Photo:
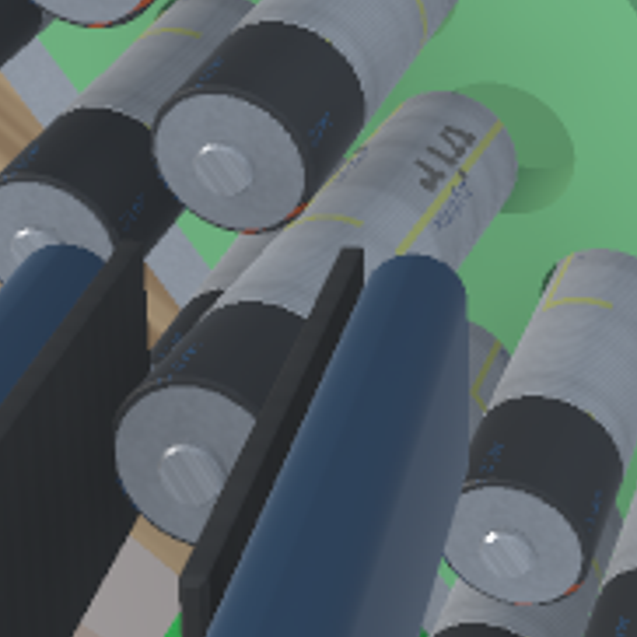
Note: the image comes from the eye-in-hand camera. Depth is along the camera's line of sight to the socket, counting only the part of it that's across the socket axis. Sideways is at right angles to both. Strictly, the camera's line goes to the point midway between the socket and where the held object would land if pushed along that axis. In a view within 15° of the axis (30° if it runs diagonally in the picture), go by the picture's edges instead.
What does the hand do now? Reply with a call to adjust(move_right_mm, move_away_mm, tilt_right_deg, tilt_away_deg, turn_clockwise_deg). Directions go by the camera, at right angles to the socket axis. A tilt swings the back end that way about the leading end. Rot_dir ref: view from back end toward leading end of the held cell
adjust(4.0, -2.3, 4, 7, 0)
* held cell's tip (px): x=449, y=155
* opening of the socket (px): x=500, y=149
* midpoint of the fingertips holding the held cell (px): x=249, y=365
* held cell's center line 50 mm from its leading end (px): x=197, y=467
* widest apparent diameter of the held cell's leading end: 143 px
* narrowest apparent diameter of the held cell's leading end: 124 px
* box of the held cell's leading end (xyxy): [382, 89, 518, 221]
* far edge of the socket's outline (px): x=468, y=200
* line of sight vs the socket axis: 39.7 degrees
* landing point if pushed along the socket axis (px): x=457, y=144
